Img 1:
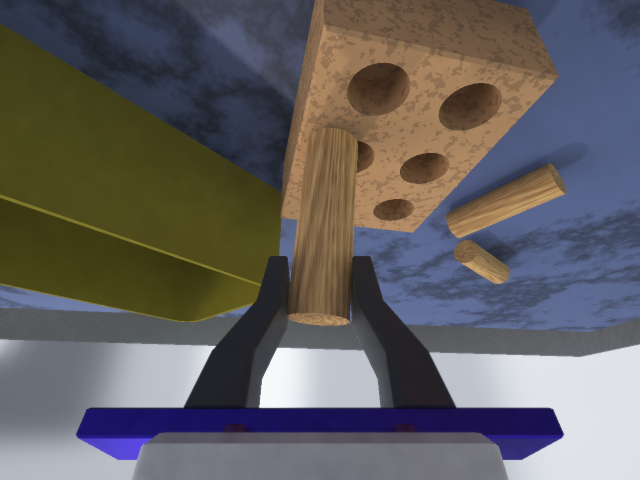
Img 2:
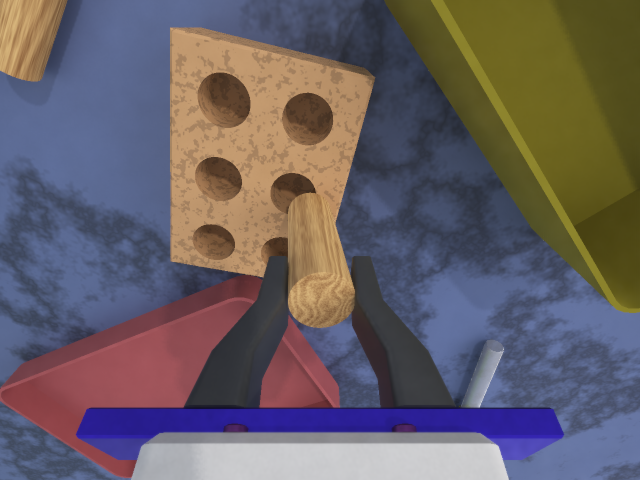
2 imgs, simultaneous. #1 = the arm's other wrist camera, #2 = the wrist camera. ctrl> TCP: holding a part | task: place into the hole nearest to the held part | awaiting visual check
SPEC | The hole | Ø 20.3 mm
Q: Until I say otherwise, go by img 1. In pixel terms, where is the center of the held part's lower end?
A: (332, 145)
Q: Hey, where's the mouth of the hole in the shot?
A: (349, 158)
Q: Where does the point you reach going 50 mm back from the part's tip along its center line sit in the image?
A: (321, 270)
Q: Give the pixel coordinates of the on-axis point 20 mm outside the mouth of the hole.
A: (351, 199)
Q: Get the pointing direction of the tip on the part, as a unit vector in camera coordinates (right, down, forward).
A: [0.08, -0.92, 0.39]
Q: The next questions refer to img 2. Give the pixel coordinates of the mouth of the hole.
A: (293, 194)
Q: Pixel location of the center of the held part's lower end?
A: (309, 213)
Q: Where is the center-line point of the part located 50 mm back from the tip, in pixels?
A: (318, 271)
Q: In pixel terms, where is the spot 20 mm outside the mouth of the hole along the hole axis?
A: (289, 215)
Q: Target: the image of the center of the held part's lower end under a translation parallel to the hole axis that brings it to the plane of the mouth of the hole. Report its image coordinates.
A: (309, 211)
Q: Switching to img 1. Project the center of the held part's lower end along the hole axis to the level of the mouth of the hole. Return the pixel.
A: (332, 143)
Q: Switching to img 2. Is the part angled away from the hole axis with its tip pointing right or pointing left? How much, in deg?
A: left, 4°
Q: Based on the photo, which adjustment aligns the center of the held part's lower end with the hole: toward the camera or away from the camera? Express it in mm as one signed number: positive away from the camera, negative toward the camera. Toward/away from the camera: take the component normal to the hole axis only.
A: -7.6
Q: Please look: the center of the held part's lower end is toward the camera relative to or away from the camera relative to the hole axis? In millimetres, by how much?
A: away, 7.6 mm
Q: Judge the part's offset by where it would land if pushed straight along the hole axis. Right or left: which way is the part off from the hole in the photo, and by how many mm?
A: Right, 8.2 mm
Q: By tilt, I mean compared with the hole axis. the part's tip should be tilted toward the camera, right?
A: yes
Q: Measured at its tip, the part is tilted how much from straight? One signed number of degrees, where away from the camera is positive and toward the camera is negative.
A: +5°
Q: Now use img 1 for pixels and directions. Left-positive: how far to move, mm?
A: -6.5 mm
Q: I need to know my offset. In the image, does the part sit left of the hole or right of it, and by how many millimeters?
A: Left of it, 6.5 mm
